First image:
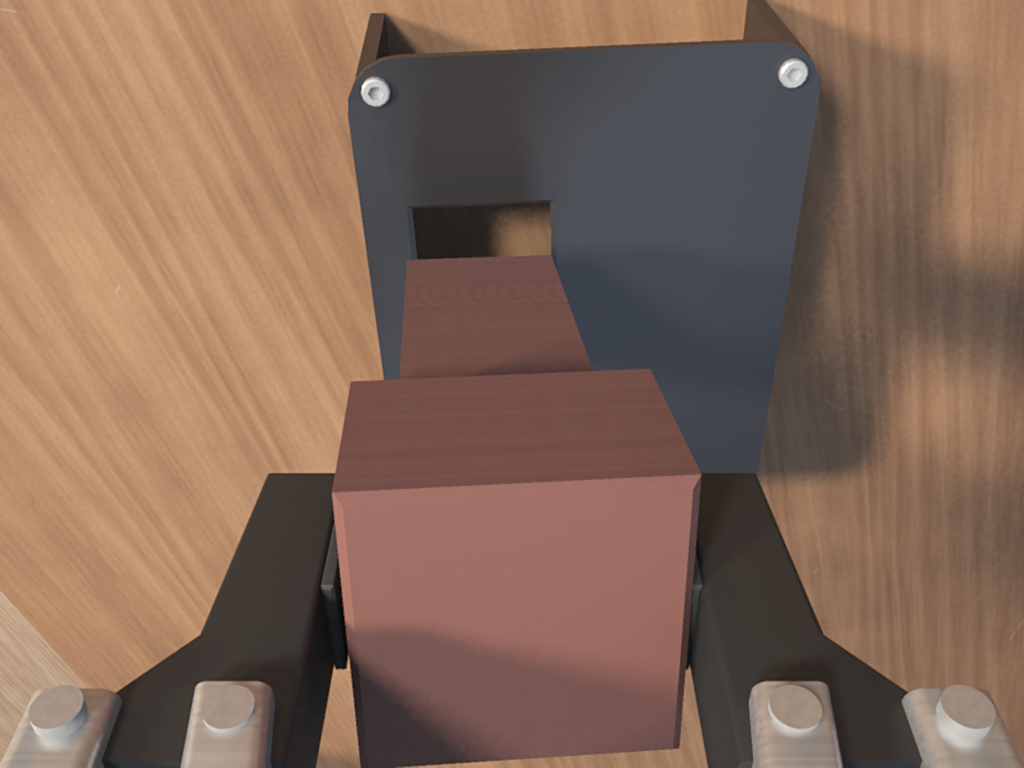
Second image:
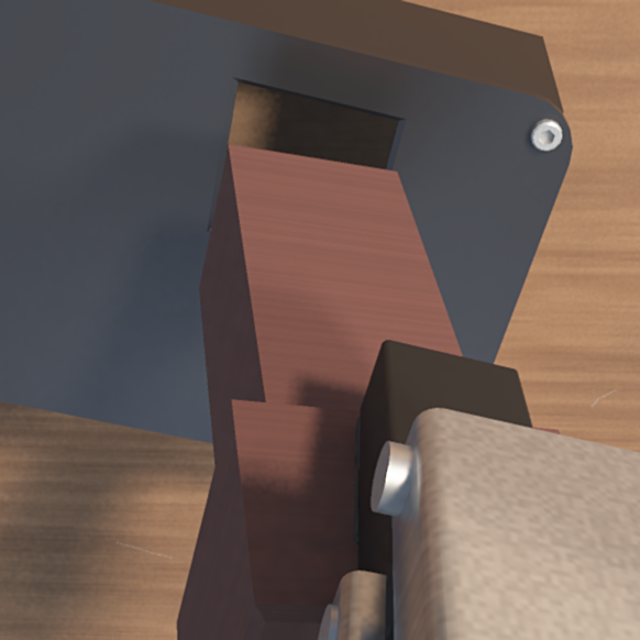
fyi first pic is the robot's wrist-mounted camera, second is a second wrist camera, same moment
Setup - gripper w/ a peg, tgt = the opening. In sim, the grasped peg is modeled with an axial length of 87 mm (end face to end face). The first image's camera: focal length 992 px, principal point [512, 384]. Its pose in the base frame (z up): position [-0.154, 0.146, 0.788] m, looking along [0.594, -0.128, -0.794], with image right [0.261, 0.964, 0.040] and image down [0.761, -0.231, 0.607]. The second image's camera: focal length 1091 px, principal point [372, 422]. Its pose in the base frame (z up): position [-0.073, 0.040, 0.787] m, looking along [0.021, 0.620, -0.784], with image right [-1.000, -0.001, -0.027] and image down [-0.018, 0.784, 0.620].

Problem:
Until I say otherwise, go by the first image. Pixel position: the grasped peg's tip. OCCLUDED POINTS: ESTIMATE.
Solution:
[480, 322]
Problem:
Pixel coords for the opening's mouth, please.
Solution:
[484, 267]
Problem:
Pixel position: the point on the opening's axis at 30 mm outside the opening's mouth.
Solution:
[488, 356]
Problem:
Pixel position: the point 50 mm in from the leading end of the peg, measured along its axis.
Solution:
[498, 458]
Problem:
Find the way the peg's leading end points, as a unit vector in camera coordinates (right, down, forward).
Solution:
[-0.08, -0.42, 0.90]
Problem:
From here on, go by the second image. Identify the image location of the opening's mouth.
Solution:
[302, 177]
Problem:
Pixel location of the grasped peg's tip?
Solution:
[294, 228]
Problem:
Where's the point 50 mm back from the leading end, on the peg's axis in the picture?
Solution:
[343, 458]
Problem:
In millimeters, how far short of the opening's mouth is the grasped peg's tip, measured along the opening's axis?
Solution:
19.6 mm
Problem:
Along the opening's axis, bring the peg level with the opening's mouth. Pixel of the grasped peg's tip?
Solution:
[304, 172]
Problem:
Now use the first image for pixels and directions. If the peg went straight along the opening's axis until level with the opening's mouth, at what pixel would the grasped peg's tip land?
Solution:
[479, 267]
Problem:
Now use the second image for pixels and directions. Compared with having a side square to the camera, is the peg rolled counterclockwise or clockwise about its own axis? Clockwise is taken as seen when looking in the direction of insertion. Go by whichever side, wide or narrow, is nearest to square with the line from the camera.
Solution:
clockwise
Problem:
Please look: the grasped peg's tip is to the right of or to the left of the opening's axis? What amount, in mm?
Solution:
right, 0.2 mm
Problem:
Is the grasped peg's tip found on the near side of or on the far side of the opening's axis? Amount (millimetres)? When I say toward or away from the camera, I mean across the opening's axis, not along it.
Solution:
near side, 1.1 mm
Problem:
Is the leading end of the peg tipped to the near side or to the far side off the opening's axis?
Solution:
near side
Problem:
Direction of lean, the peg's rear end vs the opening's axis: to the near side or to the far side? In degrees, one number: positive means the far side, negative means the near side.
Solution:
3
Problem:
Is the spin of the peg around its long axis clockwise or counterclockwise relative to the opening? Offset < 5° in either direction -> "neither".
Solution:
neither
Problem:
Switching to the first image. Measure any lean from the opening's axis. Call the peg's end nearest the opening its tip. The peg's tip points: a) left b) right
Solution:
a
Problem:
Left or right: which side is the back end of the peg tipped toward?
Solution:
Right
